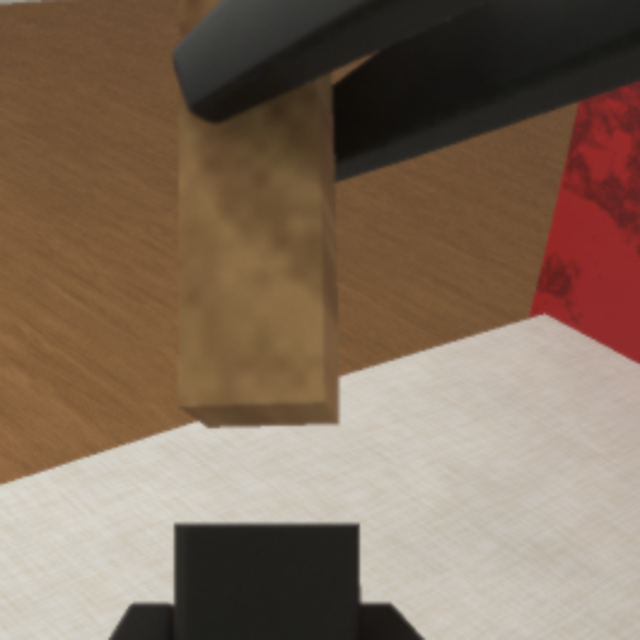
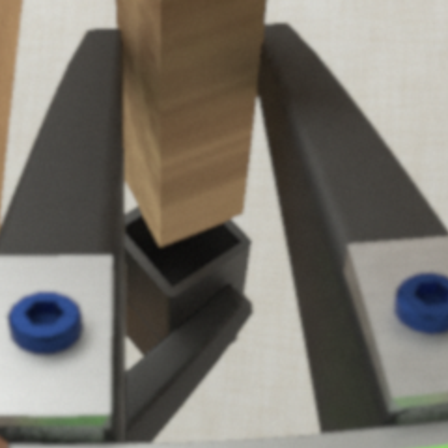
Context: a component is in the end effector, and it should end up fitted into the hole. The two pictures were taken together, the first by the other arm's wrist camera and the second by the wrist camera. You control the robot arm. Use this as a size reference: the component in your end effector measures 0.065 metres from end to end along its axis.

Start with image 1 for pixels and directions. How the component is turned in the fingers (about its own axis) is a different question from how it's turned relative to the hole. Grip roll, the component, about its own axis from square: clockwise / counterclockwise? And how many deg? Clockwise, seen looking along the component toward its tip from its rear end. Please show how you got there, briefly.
Across its tip, its midline runs from [193, 417] to [332, 413]
Square in the fingers, that would run from [204, 421] to [324, 409]
So it's rolled about 22° counterclockwise
So: Counterclockwise, 22 degrees

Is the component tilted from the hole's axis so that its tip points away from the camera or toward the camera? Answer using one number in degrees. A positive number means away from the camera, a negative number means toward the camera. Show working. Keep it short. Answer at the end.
Tip at [262, 415]
30 mm back along its center line: [259, 133]
If it were straight, that would be at [259, 133]
The difference has a component of 0.3 px away from the camera
At about 3.5 px/mm, that's 0.3 / 3.5 = 0.1 mm
Its rear end leans asin(0.1 / 30) = 0° that way
So: 0

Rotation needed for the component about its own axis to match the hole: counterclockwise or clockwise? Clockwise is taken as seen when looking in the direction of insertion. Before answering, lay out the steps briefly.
Across its tip, its midline runs from [193, 417] to [332, 413]
Matched to the hole, that would run from [192, 415] to [332, 416]
So it's rolled about 12° clockwise
So: Counterclockwise

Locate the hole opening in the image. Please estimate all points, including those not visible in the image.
[263, 529]

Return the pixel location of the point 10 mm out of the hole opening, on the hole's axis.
[262, 428]

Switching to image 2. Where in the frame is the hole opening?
[180, 235]

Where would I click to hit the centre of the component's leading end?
[182, 195]

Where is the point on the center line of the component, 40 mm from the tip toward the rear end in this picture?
[188, 11]

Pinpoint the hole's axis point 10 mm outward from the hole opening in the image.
[181, 201]

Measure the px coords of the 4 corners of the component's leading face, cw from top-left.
[123, 177], [203, 148], [243, 213], [160, 246]

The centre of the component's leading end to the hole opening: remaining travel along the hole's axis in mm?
11.3 mm

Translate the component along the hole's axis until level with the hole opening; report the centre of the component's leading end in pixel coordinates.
[181, 234]

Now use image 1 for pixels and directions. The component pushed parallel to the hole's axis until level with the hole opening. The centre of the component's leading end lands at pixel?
[263, 529]
